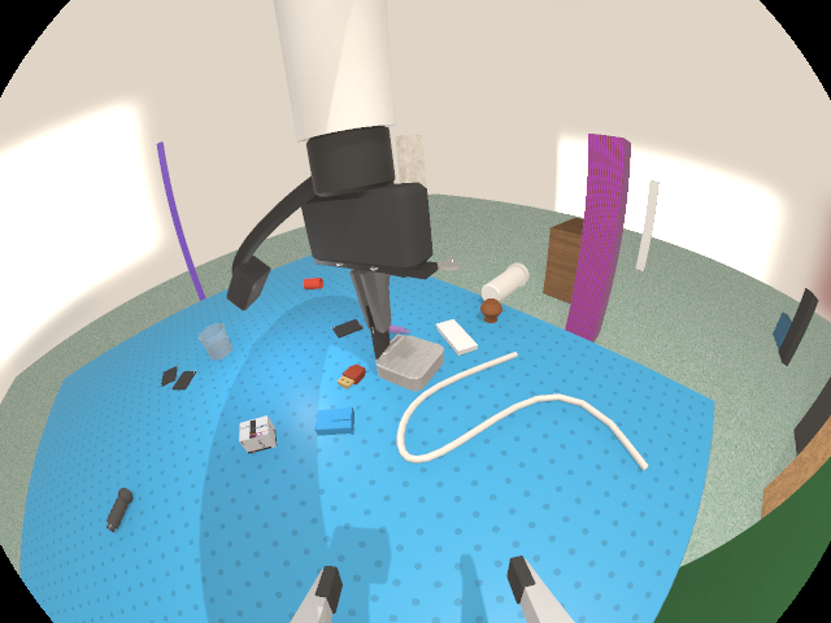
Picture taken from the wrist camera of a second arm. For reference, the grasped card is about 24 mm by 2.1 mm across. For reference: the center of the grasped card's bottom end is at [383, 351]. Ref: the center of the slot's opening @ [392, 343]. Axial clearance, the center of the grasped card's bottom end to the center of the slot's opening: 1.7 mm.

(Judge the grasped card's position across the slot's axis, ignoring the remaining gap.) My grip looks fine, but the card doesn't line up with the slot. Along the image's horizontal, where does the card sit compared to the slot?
To the left of it.
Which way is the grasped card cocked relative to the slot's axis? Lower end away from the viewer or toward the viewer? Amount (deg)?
1 deg away
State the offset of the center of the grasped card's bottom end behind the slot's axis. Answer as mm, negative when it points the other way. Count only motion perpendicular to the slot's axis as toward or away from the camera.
-11.6
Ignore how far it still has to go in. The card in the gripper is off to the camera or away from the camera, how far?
To the camera, 11.6 mm.
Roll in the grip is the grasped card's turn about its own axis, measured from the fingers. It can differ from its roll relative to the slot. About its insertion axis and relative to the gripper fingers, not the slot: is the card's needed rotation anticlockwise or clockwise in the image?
clockwise
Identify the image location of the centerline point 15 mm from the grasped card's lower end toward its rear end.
[381, 337]
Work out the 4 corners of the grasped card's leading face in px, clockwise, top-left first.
[388, 343], [390, 343], [377, 360], [375, 359]
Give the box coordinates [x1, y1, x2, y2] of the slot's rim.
[382, 335, 401, 351]
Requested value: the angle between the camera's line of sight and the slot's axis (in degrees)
54
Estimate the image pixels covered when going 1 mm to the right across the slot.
1.1
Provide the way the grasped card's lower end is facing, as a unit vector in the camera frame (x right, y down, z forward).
[0.05, 0.83, 0.55]
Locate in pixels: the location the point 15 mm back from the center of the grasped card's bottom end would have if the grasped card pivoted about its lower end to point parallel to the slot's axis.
[380, 337]
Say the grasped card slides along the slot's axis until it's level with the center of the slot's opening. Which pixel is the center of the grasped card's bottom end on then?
[383, 352]
